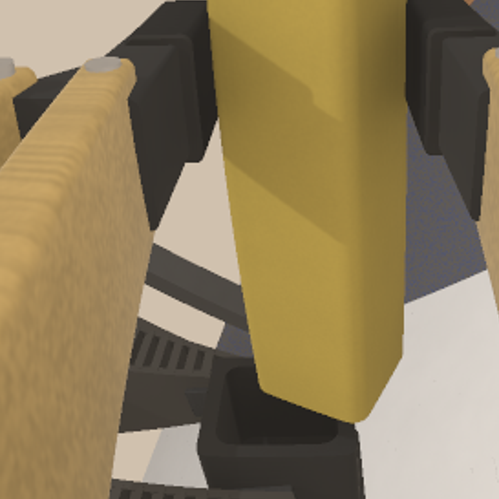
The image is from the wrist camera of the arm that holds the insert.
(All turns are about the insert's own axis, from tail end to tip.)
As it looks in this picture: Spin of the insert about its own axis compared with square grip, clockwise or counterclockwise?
clockwise
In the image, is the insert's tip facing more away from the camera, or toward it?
away
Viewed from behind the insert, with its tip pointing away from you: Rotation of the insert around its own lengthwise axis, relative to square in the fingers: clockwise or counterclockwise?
clockwise
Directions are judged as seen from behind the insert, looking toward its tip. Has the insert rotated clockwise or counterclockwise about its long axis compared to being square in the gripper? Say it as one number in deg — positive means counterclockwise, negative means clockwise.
-28
